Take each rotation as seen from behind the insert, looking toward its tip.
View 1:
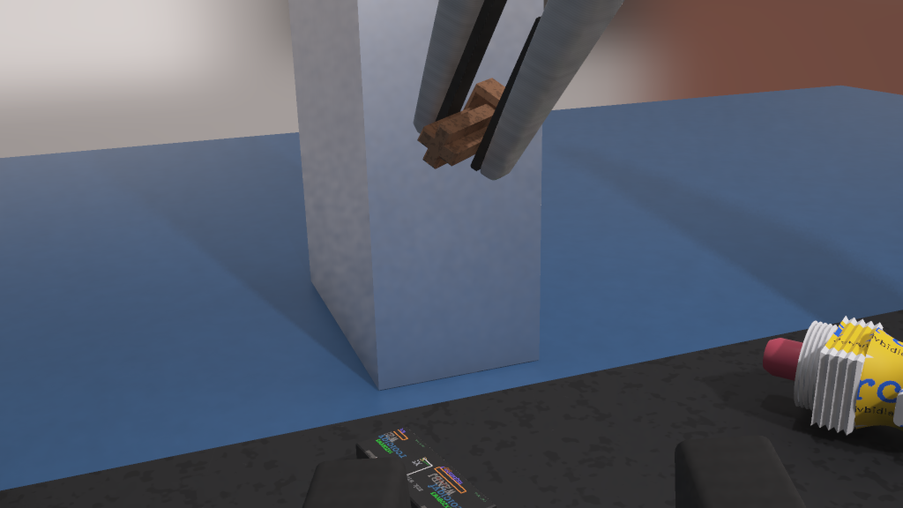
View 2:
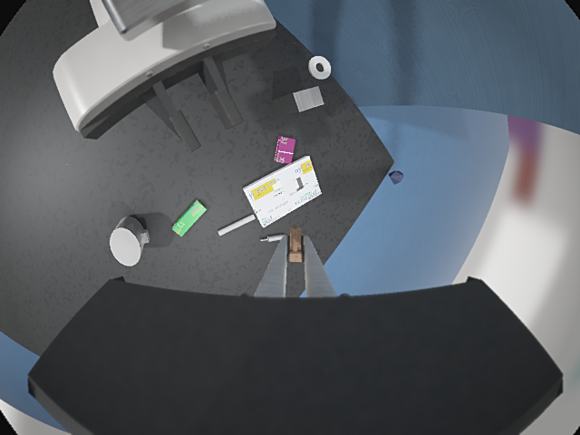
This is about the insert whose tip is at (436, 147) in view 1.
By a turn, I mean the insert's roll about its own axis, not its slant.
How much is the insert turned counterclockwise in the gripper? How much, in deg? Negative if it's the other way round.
4
